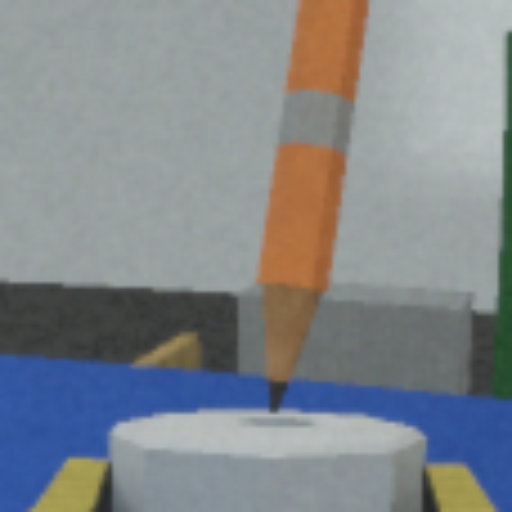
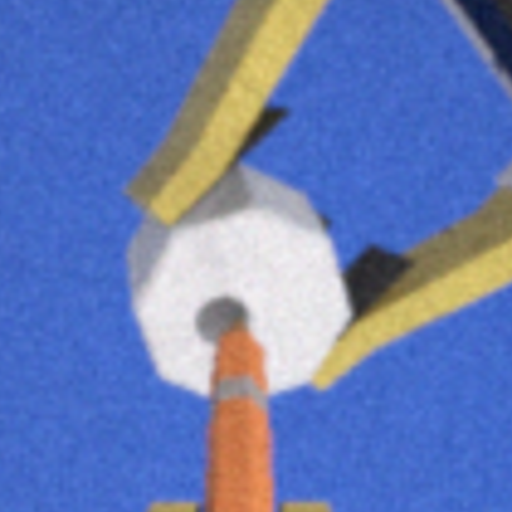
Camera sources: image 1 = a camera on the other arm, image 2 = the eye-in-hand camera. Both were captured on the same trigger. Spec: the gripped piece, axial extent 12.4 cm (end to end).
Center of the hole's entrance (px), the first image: (277, 422)
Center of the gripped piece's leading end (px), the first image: (273, 412)
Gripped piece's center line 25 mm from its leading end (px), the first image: (298, 243)
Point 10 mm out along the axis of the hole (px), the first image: (279, 355)
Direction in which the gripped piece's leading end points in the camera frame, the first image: [-0.15, 0.99, 0.08]
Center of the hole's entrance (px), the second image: (223, 321)
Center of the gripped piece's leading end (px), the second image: (238, 317)
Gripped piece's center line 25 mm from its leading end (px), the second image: (238, 367)
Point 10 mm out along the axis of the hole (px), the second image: (228, 342)
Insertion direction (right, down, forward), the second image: [-0.16, -0.57, 0.81]
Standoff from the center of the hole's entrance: 1.8 mm
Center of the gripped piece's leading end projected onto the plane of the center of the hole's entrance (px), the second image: (237, 313)
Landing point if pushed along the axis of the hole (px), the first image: (273, 424)

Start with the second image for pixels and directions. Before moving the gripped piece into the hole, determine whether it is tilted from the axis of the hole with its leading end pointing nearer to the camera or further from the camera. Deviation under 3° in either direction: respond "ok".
Further

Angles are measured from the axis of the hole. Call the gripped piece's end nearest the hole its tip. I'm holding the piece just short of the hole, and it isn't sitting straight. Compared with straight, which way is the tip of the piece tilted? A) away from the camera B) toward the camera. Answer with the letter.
A

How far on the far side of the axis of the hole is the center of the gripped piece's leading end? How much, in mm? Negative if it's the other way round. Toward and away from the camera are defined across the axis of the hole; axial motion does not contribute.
-0.8

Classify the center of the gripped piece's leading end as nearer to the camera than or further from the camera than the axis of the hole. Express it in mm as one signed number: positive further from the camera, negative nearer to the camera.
-0.8

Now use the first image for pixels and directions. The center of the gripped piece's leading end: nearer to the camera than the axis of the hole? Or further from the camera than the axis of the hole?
Nearer

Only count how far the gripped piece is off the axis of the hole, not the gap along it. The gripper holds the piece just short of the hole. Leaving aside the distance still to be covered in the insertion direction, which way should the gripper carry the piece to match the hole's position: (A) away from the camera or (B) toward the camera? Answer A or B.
A
